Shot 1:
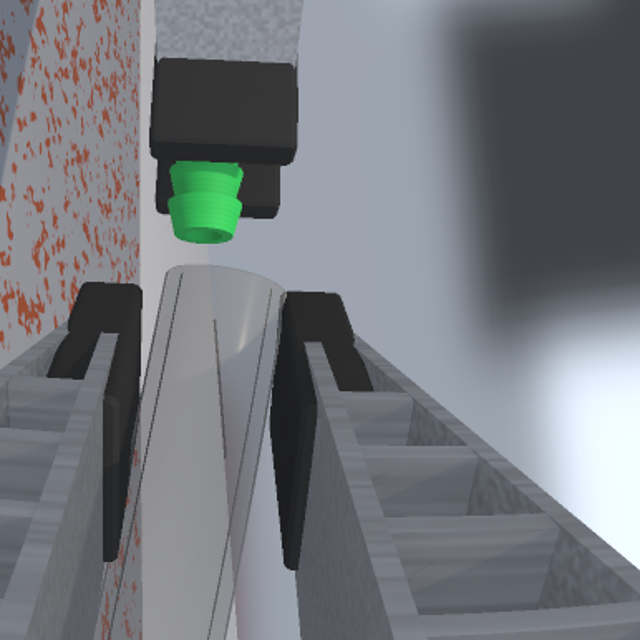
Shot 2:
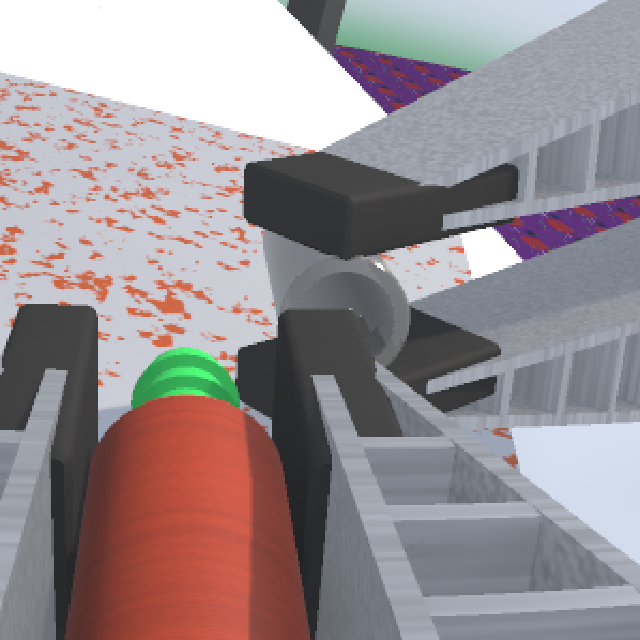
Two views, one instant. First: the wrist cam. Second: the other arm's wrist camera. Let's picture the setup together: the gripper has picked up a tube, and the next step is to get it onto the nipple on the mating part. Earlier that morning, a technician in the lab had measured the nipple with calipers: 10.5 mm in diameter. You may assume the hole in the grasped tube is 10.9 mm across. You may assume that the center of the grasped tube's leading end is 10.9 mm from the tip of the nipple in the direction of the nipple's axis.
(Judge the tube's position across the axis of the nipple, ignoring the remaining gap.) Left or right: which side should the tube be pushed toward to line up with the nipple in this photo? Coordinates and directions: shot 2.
left
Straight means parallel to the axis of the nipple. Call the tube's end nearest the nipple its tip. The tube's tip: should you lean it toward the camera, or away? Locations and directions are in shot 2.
away
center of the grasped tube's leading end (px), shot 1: (226, 284)
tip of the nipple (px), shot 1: (203, 235)
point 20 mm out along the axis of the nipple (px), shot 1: (196, 379)
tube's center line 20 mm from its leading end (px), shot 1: (195, 452)
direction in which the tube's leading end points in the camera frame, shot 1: [0.19, -0.92, 0.36]
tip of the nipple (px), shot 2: (185, 384)
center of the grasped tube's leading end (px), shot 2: (345, 320)
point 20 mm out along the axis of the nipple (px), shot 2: (184, 312)
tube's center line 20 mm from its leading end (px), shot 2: (328, 282)
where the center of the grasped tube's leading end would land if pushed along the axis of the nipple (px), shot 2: (359, 360)
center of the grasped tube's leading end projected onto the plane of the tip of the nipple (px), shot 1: (229, 196)
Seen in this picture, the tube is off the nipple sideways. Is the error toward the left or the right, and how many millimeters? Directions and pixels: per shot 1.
Toward the right, 3.1 mm
